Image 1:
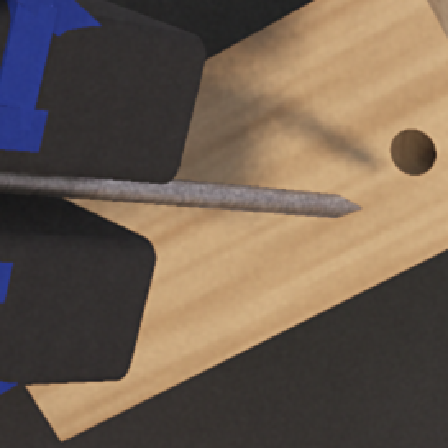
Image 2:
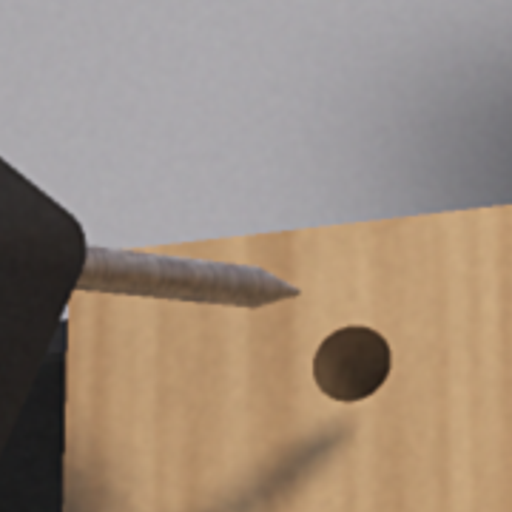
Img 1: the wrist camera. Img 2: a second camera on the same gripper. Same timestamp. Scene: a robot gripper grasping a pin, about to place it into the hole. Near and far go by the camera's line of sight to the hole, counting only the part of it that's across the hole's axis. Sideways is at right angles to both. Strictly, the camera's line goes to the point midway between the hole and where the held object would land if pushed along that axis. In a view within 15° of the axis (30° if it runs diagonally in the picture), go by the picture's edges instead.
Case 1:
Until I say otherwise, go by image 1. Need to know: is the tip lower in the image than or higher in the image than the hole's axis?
Lower
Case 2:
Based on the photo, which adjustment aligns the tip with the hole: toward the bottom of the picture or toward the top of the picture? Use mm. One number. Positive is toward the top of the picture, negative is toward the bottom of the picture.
2
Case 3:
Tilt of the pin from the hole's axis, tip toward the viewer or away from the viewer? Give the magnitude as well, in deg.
Toward, 13°
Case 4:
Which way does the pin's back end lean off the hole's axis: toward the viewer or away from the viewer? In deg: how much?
Away, 13°
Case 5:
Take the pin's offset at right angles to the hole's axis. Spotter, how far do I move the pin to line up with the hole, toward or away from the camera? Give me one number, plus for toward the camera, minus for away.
+1 mm
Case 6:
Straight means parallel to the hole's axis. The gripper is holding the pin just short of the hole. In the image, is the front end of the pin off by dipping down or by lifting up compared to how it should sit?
down
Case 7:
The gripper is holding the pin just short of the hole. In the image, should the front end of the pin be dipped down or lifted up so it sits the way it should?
up
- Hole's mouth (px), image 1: (413, 152)
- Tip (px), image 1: (360, 208)
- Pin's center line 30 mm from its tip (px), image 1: (47, 181)
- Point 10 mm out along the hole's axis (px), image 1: (375, 173)
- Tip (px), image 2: (298, 292)
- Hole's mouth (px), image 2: (351, 363)
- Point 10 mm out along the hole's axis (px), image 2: (283, 294)
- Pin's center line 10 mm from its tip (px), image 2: (143, 274)
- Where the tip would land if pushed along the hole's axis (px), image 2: (387, 382)
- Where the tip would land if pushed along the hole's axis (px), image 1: (411, 177)
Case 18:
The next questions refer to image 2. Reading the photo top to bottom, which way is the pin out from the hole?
Toward the bottom
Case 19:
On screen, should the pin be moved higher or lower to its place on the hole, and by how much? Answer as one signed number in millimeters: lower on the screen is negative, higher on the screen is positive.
+1 mm
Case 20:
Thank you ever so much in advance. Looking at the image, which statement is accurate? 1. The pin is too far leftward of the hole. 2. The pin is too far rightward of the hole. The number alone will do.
2
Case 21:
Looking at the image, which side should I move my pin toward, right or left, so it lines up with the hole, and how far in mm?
Left, 2 mm
